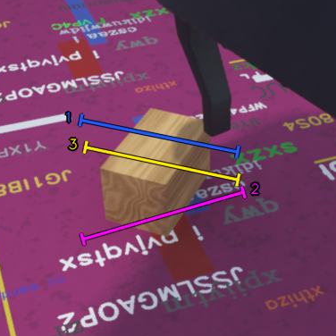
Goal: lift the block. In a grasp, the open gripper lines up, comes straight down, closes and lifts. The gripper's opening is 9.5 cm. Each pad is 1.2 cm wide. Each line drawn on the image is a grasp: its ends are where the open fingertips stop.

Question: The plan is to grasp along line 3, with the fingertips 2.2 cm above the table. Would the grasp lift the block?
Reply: Yes
